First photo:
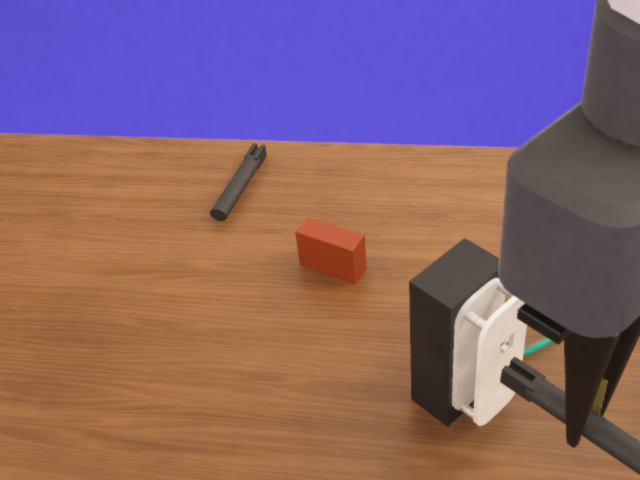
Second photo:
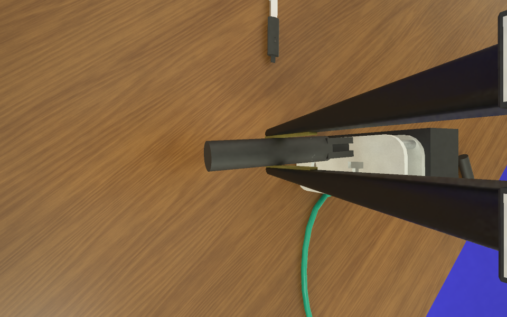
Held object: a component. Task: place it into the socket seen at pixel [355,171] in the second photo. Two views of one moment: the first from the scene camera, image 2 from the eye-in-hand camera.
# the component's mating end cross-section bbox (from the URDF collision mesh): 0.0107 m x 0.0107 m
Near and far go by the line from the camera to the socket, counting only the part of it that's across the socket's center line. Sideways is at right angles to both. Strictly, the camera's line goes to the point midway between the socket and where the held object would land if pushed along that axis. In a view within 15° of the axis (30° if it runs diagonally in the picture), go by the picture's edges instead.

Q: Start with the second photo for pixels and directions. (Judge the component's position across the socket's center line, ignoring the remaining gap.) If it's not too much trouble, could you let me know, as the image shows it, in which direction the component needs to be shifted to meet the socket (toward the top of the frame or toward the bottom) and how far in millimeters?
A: Toward the bottom of the frame, 14.2 mm
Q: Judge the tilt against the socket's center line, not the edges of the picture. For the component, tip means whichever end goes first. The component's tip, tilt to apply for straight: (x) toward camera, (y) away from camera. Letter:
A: y
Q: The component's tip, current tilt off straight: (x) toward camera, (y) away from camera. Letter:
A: x
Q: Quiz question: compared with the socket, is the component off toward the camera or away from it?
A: Toward it
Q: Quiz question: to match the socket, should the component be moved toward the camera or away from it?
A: Away from it
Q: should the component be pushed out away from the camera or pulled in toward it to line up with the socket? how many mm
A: pushed out away from the camera, 4.4 mm
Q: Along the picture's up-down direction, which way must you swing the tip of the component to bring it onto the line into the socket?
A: Downward
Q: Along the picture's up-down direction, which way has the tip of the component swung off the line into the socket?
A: Upward
